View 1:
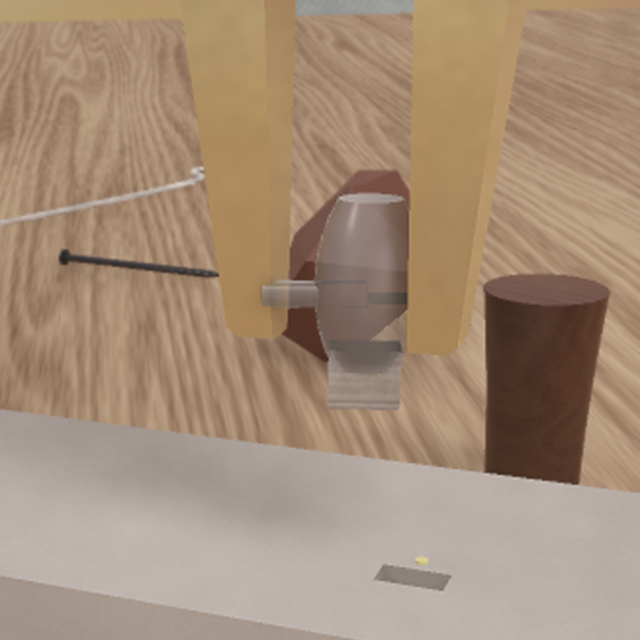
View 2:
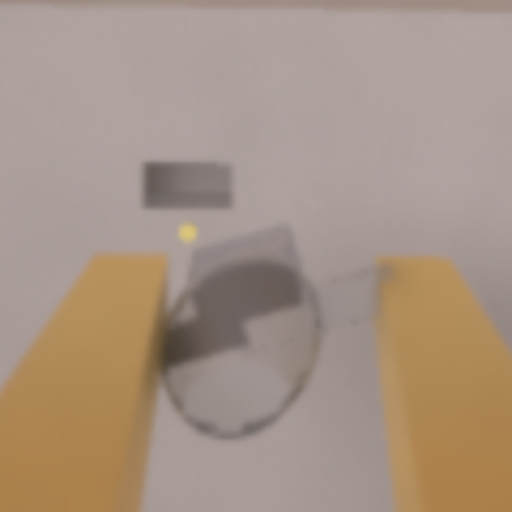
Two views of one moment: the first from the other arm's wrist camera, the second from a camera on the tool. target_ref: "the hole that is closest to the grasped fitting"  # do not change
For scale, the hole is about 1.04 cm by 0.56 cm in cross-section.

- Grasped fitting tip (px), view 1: [362, 403]
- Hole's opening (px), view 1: [412, 577]
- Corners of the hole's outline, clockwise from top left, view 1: [383, 564], [452, 575], [443, 591], [373, 579]
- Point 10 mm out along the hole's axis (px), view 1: [415, 515]
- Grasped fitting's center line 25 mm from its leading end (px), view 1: [370, 228]
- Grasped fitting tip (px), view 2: [248, 257]
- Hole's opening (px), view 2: [188, 185]
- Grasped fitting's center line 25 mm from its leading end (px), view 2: [238, 377]
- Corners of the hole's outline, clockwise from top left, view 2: [143, 162], [233, 163], [233, 209], [143, 208]
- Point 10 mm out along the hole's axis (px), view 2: [182, 217]
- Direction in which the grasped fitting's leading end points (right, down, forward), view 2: [0.00, -0.17, 0.98]
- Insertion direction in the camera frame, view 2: [-0.01, -0.17, 0.99]
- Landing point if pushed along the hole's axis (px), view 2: [255, 166]
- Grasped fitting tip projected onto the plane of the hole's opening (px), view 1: [357, 576]
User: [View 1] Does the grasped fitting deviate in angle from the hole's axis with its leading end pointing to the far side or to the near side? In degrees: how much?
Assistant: Near side, 0.1 deg
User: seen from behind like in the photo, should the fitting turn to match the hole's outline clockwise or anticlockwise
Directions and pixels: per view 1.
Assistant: clockwise
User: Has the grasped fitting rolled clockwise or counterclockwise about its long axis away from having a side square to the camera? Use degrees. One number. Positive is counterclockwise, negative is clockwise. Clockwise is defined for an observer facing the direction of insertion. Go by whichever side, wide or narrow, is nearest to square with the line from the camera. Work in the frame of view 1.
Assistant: 2.7
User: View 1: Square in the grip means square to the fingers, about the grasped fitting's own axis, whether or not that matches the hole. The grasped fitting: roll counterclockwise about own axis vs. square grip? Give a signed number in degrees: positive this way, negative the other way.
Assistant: 18.2
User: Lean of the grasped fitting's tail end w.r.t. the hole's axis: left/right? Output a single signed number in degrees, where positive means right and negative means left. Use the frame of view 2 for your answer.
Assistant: -0.4
